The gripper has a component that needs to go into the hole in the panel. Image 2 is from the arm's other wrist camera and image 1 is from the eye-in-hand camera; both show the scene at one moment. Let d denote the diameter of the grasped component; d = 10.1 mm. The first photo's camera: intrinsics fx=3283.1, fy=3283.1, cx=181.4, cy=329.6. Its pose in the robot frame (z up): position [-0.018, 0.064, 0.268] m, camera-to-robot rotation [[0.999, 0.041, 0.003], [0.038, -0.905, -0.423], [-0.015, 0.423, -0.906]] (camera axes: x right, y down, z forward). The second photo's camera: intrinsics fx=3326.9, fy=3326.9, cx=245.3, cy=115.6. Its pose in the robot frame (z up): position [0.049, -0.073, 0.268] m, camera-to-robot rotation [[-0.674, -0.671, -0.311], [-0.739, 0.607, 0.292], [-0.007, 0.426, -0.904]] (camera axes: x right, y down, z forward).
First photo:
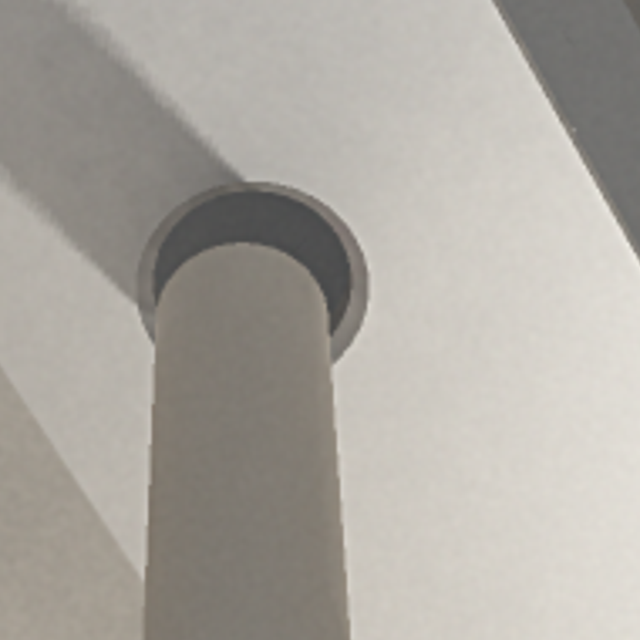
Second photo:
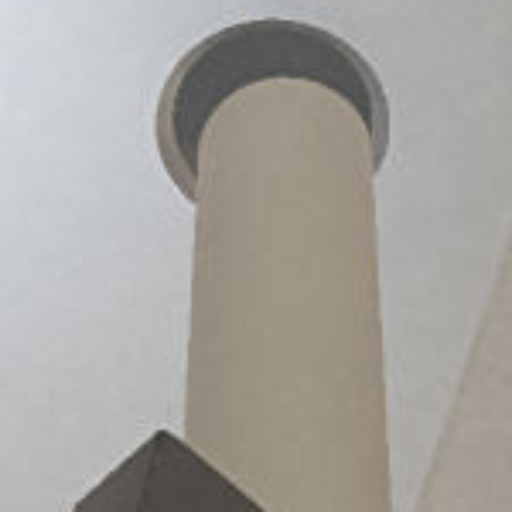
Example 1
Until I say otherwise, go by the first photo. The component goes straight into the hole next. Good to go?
Yes. It's lined up and straight, so push it straight in.
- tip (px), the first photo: [242, 321]
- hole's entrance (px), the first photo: [252, 289]
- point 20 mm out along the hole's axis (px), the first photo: [254, 442]
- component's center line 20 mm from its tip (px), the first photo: [244, 481]
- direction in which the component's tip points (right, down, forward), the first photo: [0.01, -0.42, 0.91]
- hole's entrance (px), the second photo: [272, 126]
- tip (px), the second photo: [285, 156]
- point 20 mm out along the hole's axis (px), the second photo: [272, 287]
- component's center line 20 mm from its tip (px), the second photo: [285, 321]
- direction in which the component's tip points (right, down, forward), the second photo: [0.01, -0.42, 0.91]
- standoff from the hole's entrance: 3.7 mm
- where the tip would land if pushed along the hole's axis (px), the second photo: [285, 129]
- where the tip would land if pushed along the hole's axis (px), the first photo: [242, 295]
